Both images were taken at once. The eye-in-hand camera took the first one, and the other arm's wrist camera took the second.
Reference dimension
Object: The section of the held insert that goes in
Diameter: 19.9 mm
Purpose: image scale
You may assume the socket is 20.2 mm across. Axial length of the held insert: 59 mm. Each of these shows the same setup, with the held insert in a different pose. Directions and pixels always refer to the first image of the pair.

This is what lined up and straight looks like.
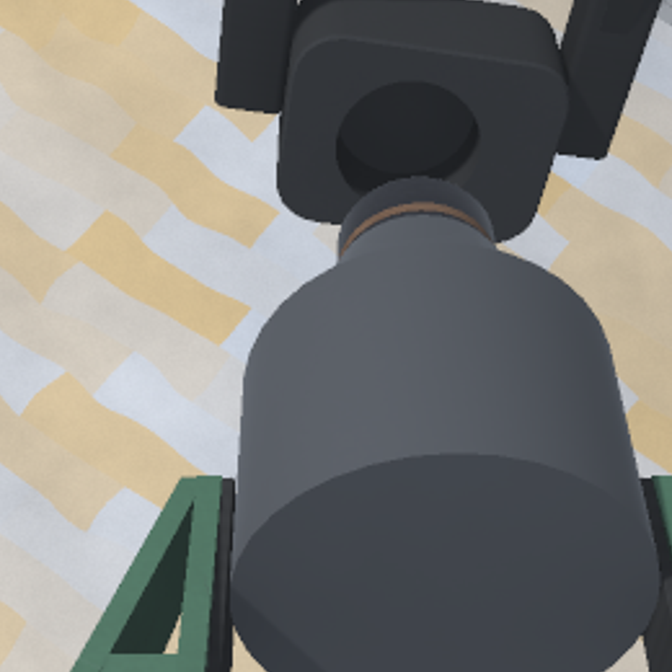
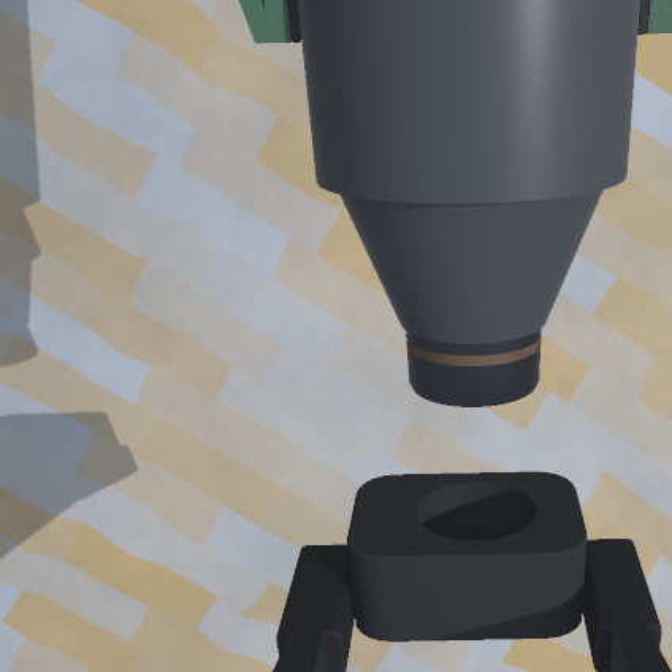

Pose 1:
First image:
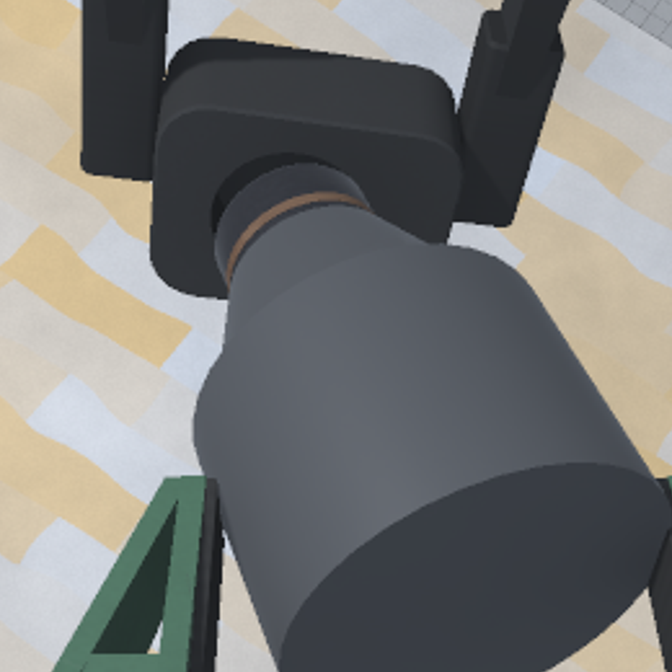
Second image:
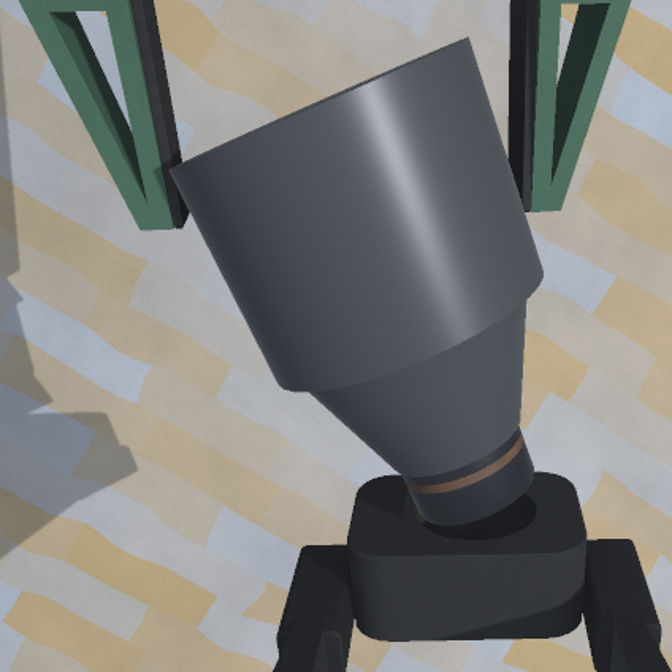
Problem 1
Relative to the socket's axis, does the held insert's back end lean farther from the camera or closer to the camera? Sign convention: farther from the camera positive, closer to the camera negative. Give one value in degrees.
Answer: 3
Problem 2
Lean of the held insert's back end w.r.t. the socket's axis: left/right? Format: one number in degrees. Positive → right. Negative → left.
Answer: 19
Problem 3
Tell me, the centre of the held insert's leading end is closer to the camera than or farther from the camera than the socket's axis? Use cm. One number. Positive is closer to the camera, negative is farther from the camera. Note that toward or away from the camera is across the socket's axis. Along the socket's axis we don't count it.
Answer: 0.22
